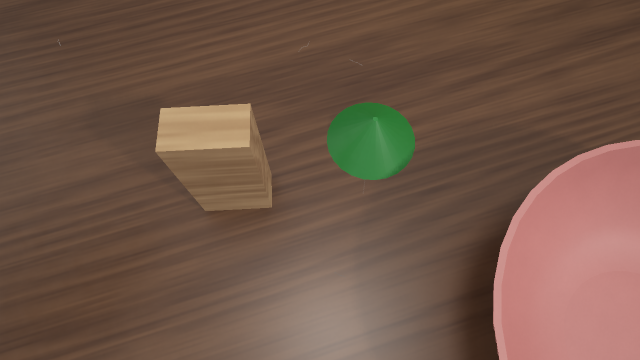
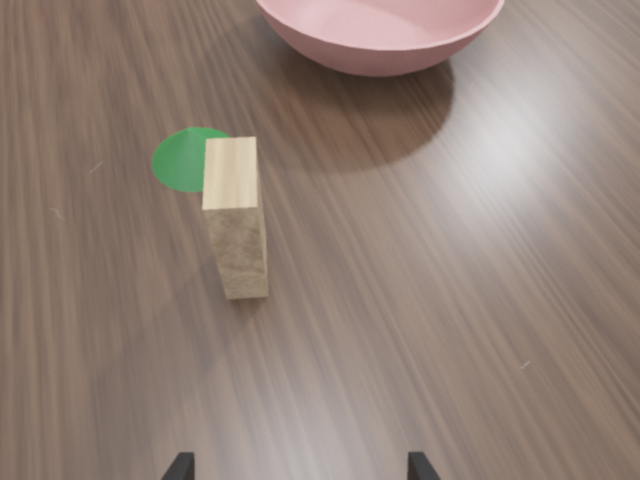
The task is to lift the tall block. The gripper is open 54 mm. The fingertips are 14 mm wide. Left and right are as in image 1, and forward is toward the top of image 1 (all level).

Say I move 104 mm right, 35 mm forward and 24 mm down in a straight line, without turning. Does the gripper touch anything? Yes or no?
No
